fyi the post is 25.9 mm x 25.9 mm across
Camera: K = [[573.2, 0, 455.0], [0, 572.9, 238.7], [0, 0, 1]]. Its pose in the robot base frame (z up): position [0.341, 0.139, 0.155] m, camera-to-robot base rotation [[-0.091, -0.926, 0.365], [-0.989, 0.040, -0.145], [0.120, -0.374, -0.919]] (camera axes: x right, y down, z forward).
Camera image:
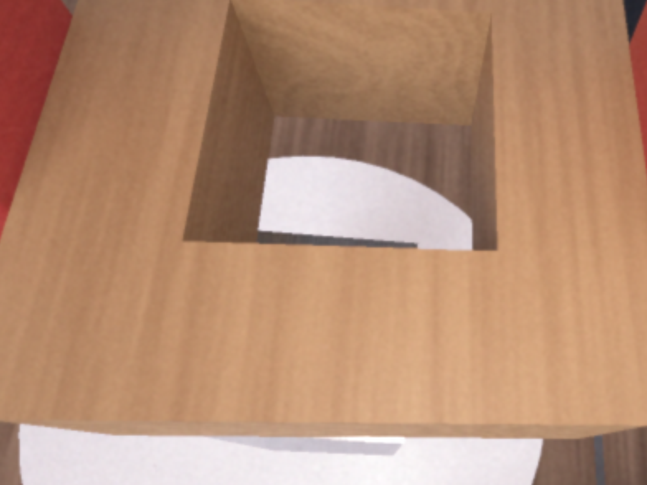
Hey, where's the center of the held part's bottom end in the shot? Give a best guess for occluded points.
(368, 209)
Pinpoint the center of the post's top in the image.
(309, 329)
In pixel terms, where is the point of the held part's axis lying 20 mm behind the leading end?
(355, 123)
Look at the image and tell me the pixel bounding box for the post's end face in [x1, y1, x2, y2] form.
[180, 227, 418, 442]
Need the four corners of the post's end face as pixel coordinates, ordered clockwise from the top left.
(223, 227), (418, 243), (404, 442), (180, 432)
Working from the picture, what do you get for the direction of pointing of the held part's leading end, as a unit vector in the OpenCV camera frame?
[-0.08, 0.37, 0.92]
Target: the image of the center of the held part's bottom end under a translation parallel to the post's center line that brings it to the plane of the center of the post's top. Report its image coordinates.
(368, 223)
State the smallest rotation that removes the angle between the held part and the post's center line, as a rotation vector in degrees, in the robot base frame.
[2, 0, 0]
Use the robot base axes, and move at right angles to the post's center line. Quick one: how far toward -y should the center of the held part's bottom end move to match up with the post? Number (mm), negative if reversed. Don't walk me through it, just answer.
-7.9
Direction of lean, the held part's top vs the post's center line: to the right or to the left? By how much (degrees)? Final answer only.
left, 2 deg
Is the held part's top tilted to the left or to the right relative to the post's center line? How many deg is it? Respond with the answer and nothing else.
left, 2 deg
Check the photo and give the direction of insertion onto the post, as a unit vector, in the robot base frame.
[0.00, 0.00, -1.00]
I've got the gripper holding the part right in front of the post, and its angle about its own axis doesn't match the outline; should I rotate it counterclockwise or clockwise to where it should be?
Rotate it 2° clockwise.
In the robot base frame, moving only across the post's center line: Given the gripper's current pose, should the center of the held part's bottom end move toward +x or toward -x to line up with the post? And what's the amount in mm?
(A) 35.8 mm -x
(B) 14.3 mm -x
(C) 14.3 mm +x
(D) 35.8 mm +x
B
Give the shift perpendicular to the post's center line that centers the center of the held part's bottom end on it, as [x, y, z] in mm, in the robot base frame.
[-14.3, 7.9, 0.0]
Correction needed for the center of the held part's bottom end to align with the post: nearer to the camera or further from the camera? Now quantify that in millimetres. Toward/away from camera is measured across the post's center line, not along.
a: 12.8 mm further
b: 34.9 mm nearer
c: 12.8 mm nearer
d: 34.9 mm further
c
